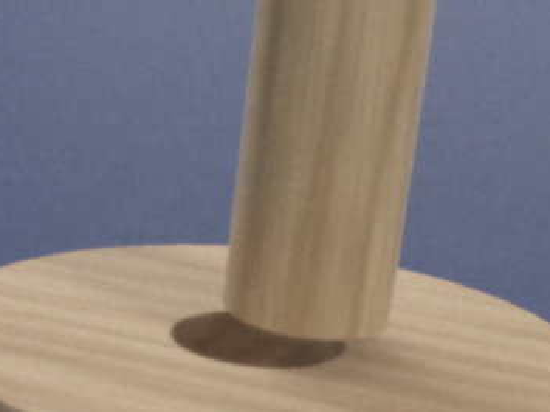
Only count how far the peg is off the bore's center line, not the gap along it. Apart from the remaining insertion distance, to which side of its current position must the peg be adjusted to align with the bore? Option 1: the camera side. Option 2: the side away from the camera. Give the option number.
2
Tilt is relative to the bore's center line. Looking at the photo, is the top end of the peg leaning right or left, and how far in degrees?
Right, 2°
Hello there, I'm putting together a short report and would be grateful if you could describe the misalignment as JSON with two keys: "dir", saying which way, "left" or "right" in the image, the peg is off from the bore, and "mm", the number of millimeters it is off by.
{"dir": "right", "mm": 4}
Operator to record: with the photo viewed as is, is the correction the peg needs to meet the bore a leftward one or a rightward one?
Leftward
